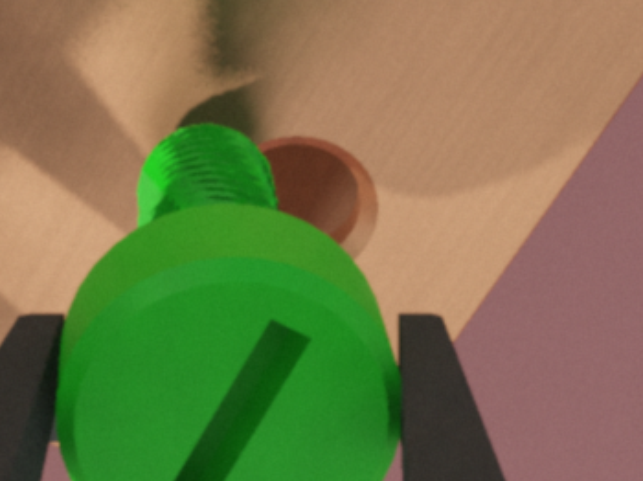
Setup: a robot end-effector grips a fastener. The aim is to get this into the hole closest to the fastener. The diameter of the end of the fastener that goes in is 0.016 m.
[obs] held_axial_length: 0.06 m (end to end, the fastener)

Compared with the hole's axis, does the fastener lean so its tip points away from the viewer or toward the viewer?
Away

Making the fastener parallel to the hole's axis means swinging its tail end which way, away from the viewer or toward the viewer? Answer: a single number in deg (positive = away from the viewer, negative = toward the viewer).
6

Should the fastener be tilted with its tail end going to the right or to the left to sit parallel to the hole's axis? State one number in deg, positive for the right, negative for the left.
-2

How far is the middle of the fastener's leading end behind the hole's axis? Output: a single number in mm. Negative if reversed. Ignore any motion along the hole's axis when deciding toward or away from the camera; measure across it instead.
-8.1

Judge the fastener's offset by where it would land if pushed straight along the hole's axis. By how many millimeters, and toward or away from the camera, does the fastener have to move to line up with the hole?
8.1 mm away from the camera.
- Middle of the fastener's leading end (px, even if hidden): (205, 184)
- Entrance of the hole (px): (295, 211)
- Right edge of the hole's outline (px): (362, 207)
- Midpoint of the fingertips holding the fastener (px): (232, 332)
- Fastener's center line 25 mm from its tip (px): (214, 267)
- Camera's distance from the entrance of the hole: 22.1 cm
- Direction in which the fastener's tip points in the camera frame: [-0.11, -0.37, 0.92]
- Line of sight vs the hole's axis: 28 degrees
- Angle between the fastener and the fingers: 9 degrees
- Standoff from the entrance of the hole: 7.3 mm
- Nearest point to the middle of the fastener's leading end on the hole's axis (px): (298, 239)
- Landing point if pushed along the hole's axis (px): (205, 157)
